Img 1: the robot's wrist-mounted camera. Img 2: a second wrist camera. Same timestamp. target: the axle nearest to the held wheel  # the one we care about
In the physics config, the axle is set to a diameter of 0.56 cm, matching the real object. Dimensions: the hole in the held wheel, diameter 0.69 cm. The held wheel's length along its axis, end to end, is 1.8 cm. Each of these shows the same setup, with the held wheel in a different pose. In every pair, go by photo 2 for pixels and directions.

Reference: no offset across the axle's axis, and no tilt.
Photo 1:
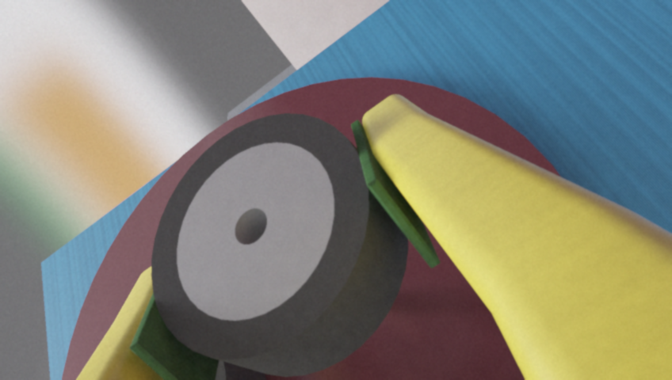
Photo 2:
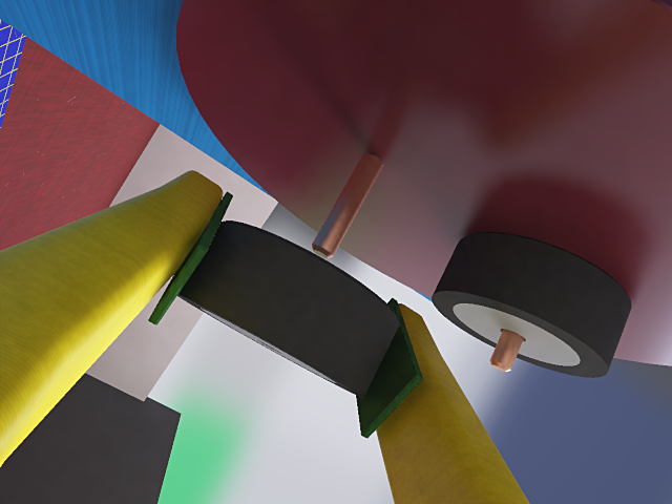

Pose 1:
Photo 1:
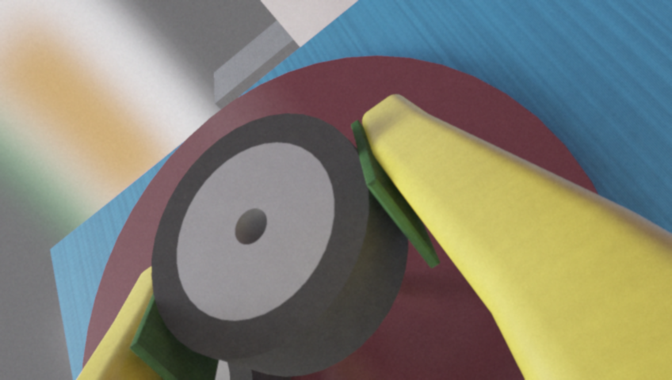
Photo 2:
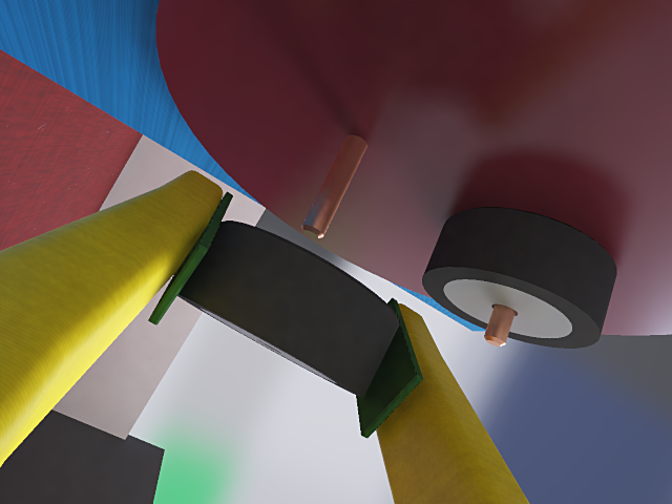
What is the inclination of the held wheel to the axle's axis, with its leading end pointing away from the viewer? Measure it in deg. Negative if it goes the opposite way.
-4

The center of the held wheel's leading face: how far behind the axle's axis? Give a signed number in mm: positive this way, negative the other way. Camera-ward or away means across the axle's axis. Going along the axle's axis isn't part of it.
1

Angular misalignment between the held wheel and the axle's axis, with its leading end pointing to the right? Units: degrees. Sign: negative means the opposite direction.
3
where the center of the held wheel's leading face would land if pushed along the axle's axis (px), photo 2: (324,242)

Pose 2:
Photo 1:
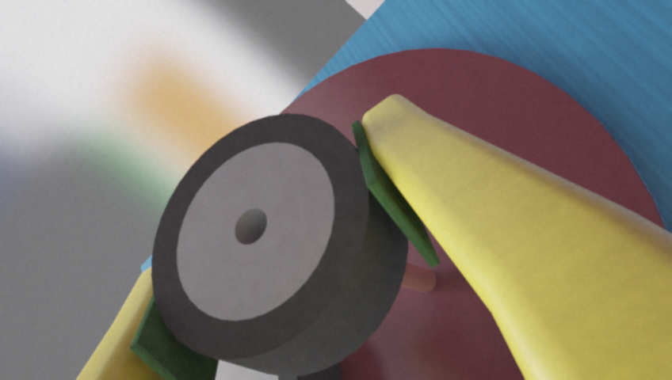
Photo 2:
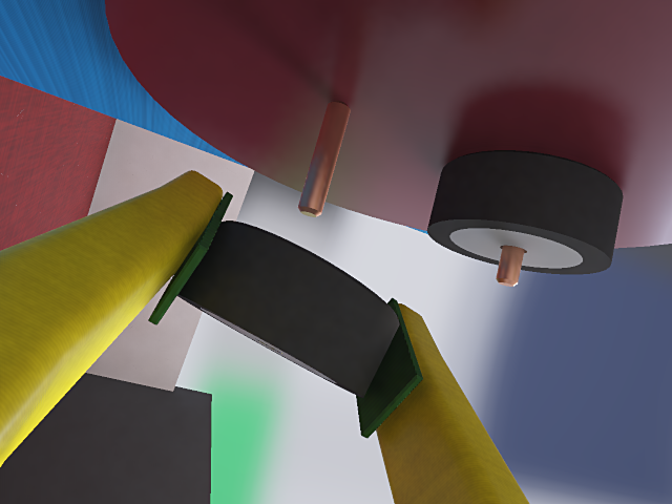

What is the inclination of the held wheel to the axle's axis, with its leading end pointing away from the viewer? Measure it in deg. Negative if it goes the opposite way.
4

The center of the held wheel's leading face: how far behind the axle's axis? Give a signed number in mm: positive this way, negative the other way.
2

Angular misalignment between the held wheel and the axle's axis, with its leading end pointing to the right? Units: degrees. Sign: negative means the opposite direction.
13
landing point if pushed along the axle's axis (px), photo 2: (323,220)

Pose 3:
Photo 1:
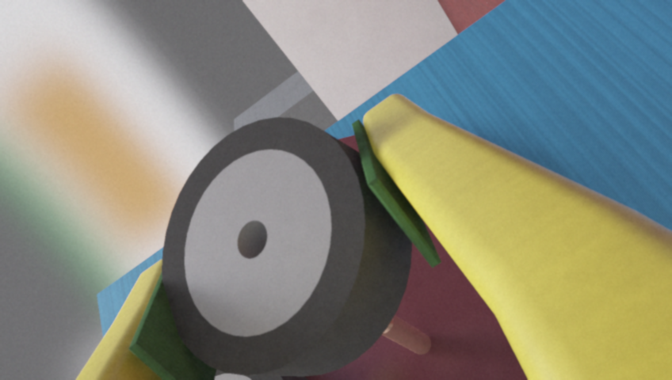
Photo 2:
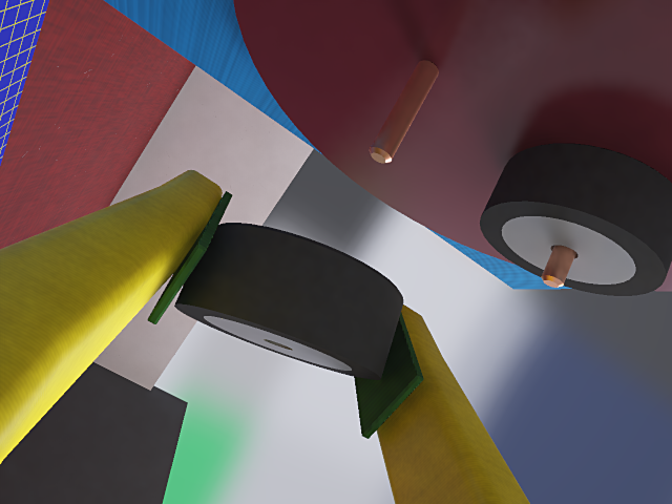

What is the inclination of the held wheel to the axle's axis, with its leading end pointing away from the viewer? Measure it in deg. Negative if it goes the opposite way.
3

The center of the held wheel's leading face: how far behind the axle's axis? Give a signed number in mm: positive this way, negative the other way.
6

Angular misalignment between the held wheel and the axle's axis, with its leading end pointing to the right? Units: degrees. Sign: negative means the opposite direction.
-9
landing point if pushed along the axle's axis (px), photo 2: (364,164)

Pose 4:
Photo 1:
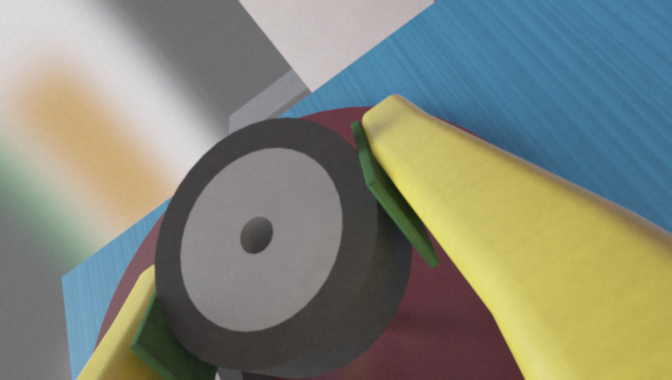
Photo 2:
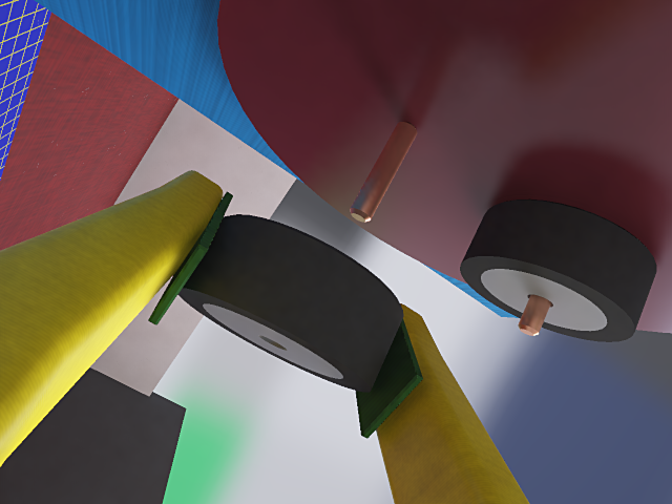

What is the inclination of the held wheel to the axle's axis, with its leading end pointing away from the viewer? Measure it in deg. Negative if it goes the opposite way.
5

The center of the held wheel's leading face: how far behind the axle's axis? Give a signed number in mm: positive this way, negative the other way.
-1

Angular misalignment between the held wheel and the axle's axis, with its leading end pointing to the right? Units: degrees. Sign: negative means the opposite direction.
-1
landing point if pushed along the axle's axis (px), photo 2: (345,208)

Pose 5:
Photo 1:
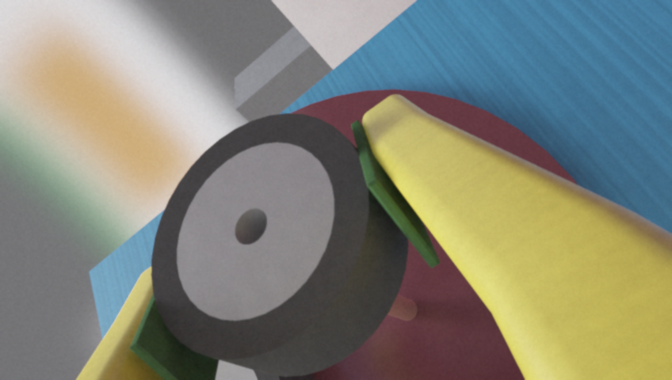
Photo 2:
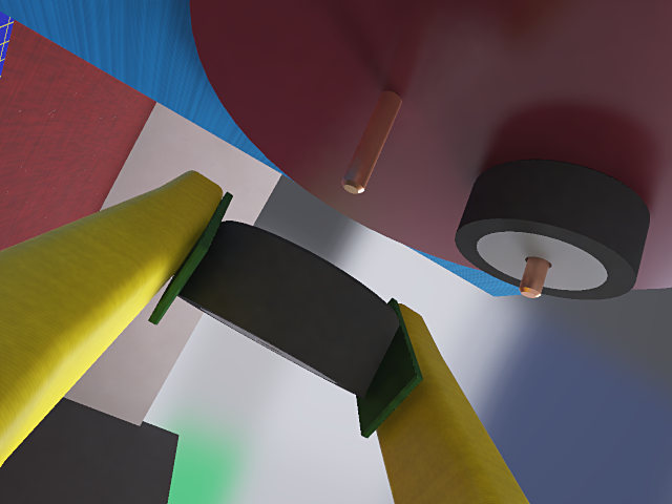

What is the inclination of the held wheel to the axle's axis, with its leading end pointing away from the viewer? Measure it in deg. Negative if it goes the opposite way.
-2

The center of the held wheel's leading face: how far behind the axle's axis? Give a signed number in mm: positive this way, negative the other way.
3

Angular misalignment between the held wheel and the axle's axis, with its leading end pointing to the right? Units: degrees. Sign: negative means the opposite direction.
5
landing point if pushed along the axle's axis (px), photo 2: (345,192)
